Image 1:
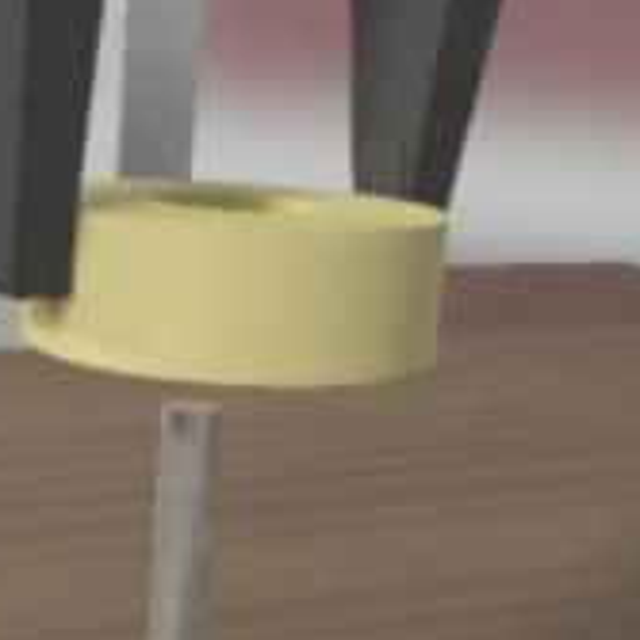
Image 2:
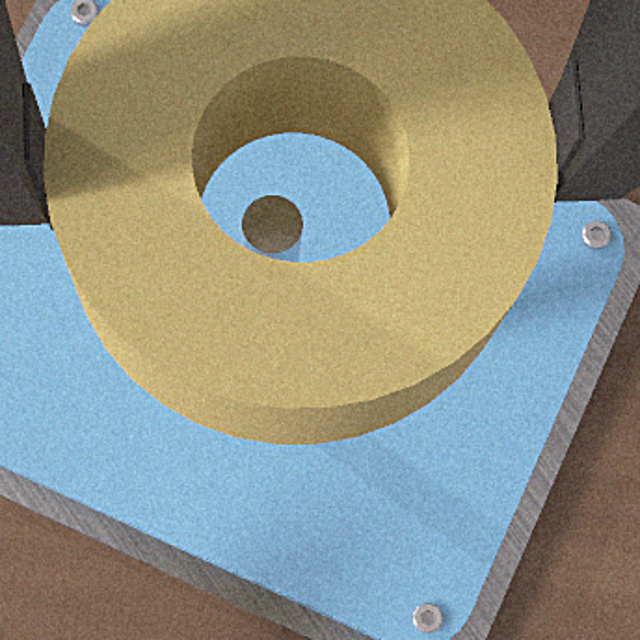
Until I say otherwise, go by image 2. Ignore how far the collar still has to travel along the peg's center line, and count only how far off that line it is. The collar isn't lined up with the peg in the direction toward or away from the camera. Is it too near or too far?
Too near
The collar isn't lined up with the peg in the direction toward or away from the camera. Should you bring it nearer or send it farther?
Farther
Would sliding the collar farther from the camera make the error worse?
No
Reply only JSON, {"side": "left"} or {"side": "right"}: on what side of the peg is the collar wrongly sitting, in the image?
{"side": "right"}
